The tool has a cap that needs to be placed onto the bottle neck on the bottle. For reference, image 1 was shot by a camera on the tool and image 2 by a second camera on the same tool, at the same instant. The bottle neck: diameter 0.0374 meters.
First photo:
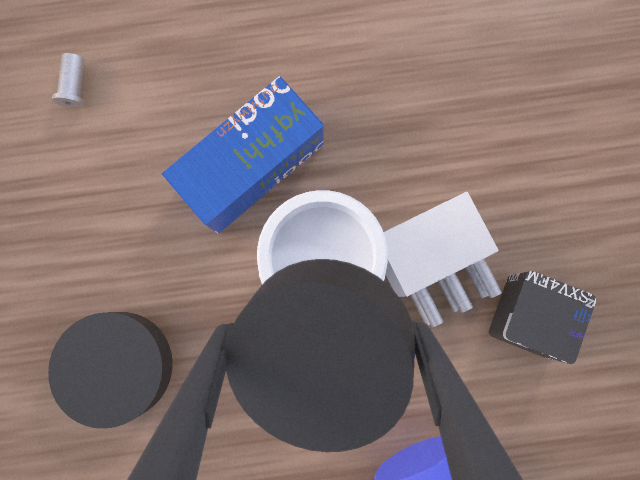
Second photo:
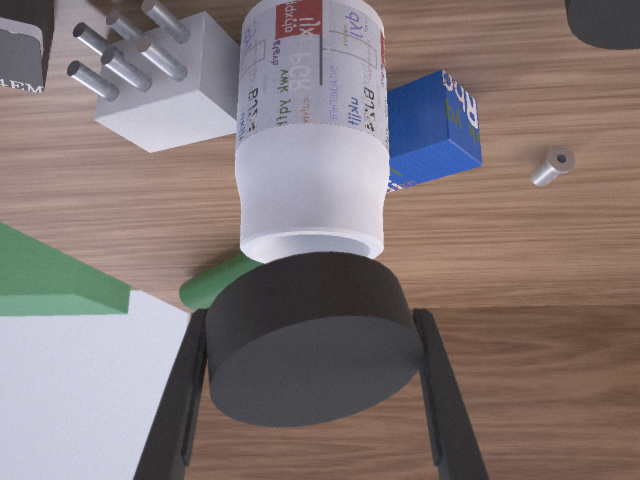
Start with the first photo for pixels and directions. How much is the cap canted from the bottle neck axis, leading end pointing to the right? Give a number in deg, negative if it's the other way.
+11

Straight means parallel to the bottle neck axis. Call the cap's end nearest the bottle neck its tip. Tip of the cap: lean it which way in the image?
Left

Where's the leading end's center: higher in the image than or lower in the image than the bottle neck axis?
Lower

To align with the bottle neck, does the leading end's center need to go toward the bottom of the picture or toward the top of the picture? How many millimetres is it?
Up, 22.6 mm

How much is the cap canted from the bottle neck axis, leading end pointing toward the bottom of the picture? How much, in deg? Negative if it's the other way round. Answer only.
-24

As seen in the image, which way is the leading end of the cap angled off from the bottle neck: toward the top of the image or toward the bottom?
top

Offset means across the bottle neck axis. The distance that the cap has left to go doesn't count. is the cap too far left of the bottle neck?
no

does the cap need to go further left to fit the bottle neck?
yes

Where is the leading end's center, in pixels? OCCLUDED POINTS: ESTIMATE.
(328,339)

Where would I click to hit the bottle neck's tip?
(322,254)

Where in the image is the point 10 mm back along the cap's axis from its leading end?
(320,360)

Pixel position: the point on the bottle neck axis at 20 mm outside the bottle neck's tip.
(322,247)

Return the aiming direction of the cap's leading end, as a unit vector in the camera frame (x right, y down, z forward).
[0.19, -0.31, 0.93]

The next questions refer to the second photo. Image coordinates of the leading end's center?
(305,315)

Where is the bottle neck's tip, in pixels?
(311,252)

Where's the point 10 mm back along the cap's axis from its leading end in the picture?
(314,357)

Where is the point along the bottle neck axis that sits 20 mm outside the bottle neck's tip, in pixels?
(311,328)

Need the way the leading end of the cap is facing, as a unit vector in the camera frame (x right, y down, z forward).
[-0.19, -0.73, 0.65]

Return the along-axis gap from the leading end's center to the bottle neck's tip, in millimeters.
20.4 mm

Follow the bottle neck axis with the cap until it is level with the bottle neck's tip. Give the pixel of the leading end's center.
(306,224)

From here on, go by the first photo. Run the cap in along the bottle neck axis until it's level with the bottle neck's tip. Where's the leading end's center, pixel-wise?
(327,335)
